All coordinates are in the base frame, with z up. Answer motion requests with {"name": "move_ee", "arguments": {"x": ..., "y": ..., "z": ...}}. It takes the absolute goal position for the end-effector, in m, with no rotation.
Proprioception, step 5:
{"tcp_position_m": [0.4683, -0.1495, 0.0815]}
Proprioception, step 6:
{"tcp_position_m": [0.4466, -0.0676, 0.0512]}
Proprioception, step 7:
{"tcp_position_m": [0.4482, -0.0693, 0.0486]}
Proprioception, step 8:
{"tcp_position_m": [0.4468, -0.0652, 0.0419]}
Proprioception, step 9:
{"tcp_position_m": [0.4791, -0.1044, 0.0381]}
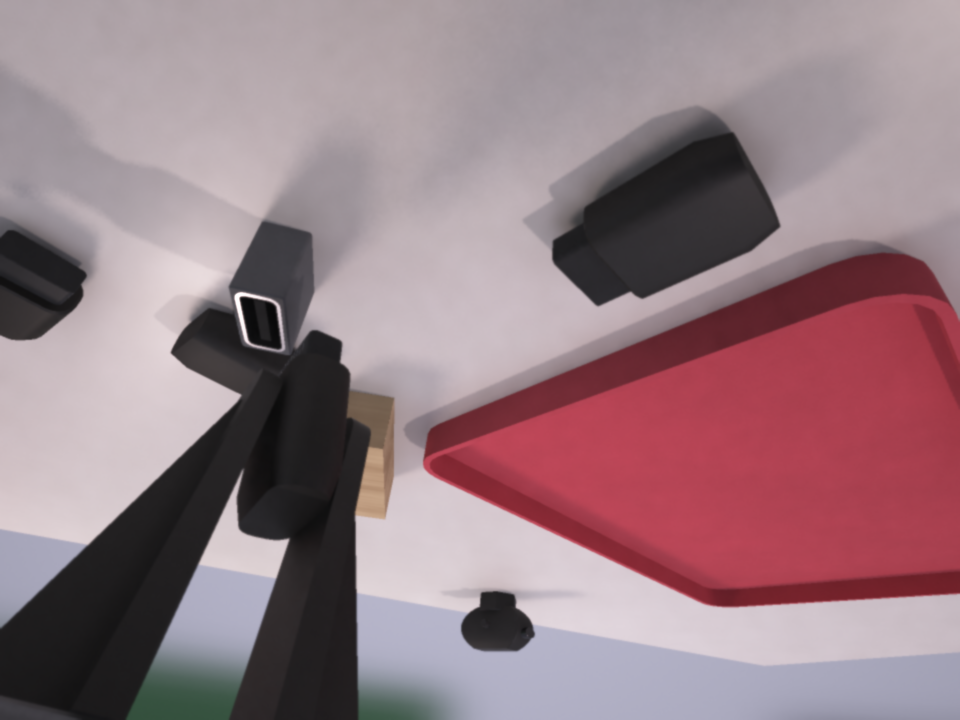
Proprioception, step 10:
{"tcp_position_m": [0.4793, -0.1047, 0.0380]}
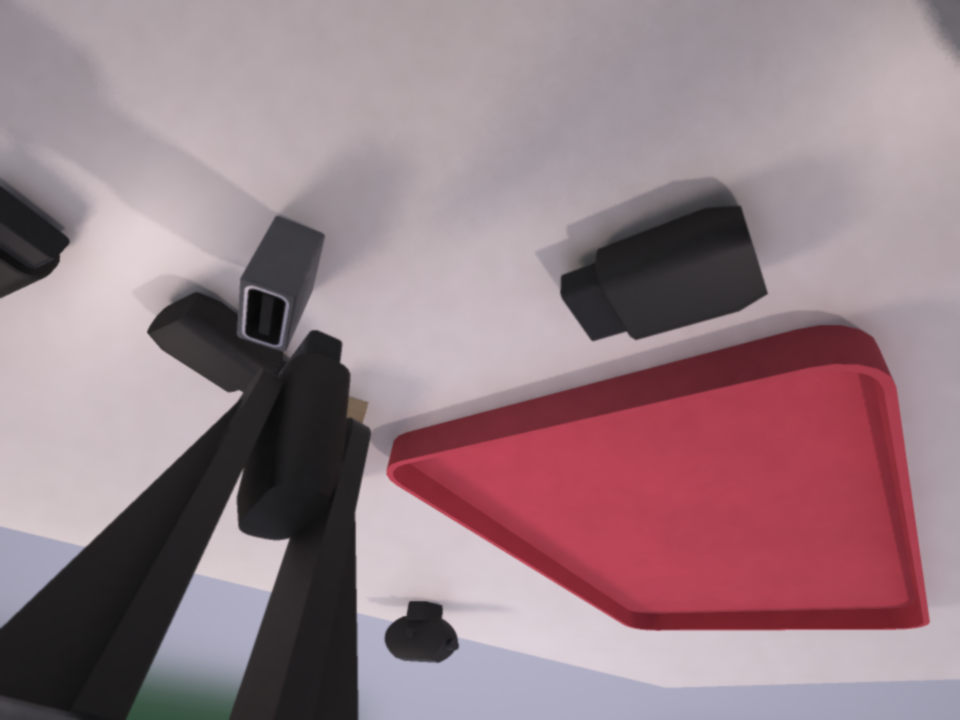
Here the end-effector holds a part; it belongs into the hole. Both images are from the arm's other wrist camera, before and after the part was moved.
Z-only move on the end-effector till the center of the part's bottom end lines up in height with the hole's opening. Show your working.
Now at [0.4793, -0.1047, 0.0380]
Move by [0.0000, 0.0000, -0.0050]
x: 0.4793 + 0.0000 = 0.4793
y: -0.1047 + 0.0000 = -0.1047
z: 0.0380 - 0.0050 = 0.0330
=> {"name": "move_ee", "arguments": {"x": 0.4793, "y": -0.1047, "z": 0.0330}}
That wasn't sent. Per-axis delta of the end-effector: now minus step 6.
[0.0327, -0.0371, -0.0132]
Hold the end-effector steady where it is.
{"name": "move_ee", "arguments": {"x": 0.4793, "y": -0.1047, "z": 0.0380}}
